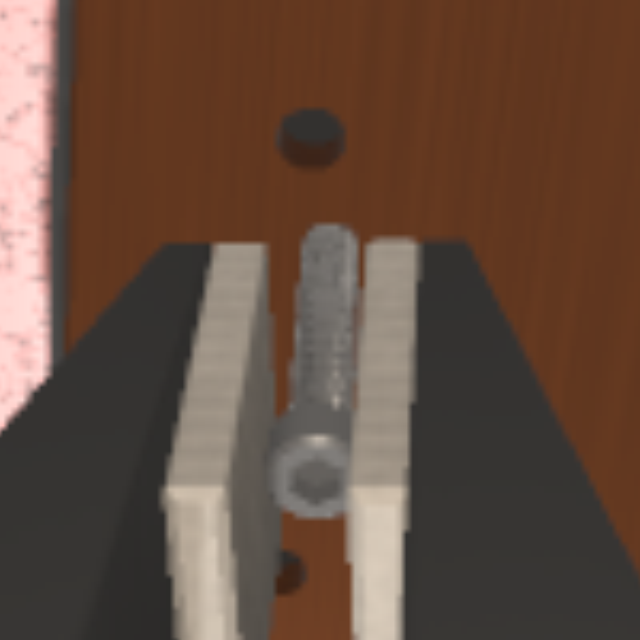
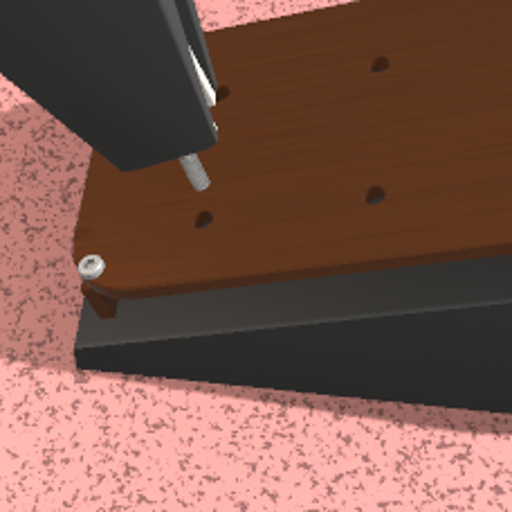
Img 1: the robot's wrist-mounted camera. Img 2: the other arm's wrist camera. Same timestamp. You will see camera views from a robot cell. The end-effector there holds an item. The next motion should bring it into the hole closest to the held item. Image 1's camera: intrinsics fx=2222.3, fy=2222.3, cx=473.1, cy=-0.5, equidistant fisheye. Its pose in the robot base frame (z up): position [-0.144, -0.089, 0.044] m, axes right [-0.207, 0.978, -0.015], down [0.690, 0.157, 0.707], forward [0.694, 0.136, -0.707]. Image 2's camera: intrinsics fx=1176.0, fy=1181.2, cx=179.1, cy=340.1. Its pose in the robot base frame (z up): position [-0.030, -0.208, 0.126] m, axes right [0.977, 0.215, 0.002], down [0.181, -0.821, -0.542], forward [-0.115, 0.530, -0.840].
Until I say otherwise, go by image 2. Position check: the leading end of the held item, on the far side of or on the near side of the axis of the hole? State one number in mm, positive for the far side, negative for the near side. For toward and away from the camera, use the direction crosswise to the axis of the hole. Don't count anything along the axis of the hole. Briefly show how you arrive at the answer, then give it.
Image 2: leading end at (201, 184), hole at (202, 219)
Image 1: leading end at (330, 245), hole at (311, 139)
Let g be the gap along the axis, d the offset away from image 2's camera, and s the offset to the right in image 2
s ≈ 2.7 mm
In image 2 it looks 5.3 mm out along the axis: 0.7 g + 0.71 d - 0.01 s = 5.3
In image 1 it looks 1.5 mm across the axis (right is positive): 0.89 d + 0.45 s = 1.5
Solving: g = 7.3 mm, d = 0.3 mm
So: 0.3
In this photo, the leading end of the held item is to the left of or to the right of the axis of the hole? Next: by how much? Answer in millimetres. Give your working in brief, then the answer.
Leading end at (201, 184), hole at (202, 219)
Gap along the axis ≈ 7.3 mm
Pushed straight in, it lands at (215, 211)
Its miss has a component of 15.4 px right
Scale that way ≈ 5.71 px/mm
Offset = 15.4 / 5.71 = 2.7 mm
So: 2.7 mm right
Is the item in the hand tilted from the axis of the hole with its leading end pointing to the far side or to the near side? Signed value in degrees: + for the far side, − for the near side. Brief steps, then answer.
Leading end at (201, 184)
10 mm back along its center line: (181, 145)
If it were straight, that would be at (181, 145)
The difference has a component of 0.0 px to the far side
At about 4.1 px/mm, that's 0.0 / 4.1 = 0.0 mm
Its tail end leans asin(0.0 / 10) = 0° that way
So: 0
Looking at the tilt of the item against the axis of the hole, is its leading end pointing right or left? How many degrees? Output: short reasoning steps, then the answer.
Leading end at (201, 184)
10 mm back along its center line: (181, 145)
If it were straight, that would be at (181, 145)
The difference has a component of 0.0 px left
At about 6.11 px/mm, that's 0.0 / 6.11 = 0.0 mm
Its tail end leans asin(0.0 / 10) = 0° that way
So: 0 degrees
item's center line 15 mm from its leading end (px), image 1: (320, 410)
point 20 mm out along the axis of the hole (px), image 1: (294, 340)
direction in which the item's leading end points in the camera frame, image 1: [-0.03, -0.41, 0.91]
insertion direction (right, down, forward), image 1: [-0.03, -0.41, 0.91]
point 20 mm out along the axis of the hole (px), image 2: (161, 142)
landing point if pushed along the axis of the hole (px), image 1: (334, 178)
